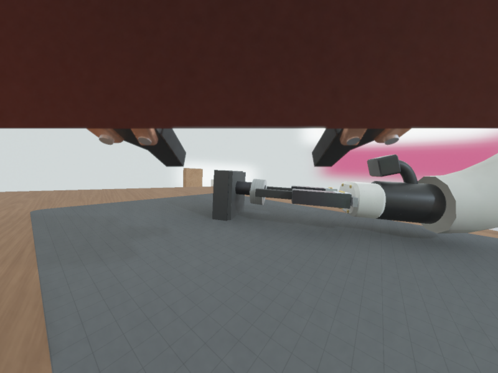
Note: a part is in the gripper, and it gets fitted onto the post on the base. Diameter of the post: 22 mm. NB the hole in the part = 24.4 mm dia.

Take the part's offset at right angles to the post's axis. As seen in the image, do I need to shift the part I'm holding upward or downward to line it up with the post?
upward
